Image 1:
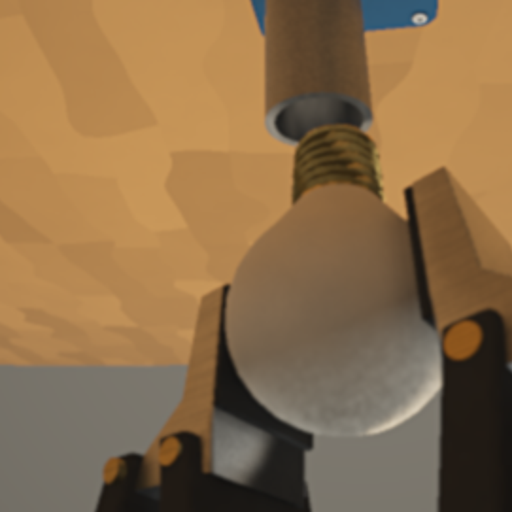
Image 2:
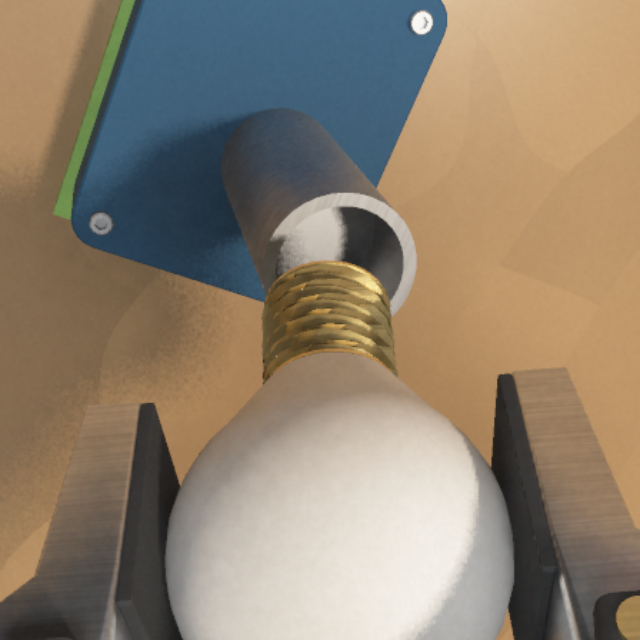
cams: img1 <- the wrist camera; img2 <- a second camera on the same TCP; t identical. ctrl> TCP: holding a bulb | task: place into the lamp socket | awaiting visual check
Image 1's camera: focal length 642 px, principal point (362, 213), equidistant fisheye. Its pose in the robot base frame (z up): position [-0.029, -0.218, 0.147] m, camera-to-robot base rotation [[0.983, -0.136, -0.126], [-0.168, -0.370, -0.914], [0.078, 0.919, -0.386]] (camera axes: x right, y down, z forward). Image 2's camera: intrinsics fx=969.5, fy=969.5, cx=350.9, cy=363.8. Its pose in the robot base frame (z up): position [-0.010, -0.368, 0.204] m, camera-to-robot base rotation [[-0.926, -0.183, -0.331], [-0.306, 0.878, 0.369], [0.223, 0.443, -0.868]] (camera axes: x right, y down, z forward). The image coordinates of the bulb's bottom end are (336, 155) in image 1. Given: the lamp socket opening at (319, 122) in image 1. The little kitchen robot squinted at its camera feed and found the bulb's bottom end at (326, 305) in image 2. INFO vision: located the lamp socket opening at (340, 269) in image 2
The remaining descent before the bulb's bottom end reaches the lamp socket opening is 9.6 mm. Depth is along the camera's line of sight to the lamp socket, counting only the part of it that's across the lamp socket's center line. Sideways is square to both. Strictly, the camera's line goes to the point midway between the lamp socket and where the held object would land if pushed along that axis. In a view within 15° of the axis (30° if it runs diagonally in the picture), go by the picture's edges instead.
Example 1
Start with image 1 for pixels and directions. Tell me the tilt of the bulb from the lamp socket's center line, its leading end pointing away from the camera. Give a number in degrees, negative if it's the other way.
+21

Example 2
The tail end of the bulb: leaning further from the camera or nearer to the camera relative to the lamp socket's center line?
nearer

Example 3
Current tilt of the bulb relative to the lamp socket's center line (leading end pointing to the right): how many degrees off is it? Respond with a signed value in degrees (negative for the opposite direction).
+1

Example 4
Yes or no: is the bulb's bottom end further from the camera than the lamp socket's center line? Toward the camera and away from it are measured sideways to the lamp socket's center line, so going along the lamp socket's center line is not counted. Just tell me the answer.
no
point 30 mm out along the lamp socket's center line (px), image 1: (327, 261)
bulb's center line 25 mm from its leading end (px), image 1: (340, 253)
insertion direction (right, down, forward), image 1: [-0.08, -0.92, 0.39]
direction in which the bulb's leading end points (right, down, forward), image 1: [-0.06, -0.72, 0.69]
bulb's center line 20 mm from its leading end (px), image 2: (332, 420)
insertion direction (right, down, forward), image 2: [-0.22, -0.44, 0.87]
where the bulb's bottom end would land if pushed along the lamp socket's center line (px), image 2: (312, 279)
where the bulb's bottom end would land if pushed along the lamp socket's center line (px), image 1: (333, 113)
